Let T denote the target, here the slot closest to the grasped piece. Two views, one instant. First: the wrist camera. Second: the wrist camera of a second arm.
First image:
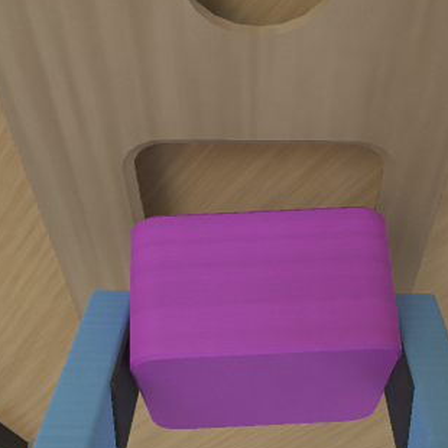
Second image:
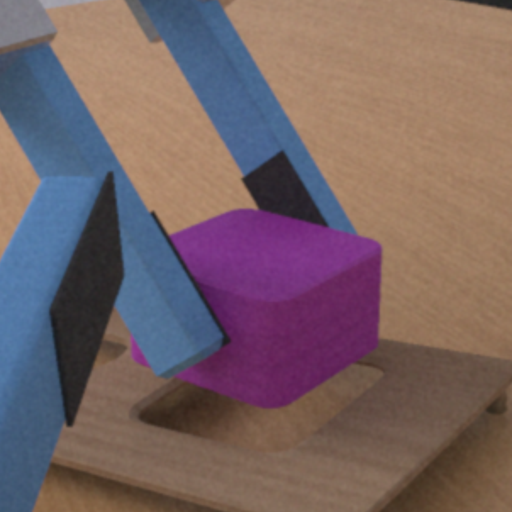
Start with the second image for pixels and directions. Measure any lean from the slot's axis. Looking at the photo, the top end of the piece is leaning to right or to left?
right
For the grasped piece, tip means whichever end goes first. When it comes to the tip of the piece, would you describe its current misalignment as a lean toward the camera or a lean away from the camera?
Away
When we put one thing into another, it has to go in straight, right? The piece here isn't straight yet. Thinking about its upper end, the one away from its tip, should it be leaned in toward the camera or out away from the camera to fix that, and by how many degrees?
Out away from the camera, 2 degrees.
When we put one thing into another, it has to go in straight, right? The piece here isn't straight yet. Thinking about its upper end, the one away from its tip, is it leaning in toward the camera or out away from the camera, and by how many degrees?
In toward the camera, 2 degrees.
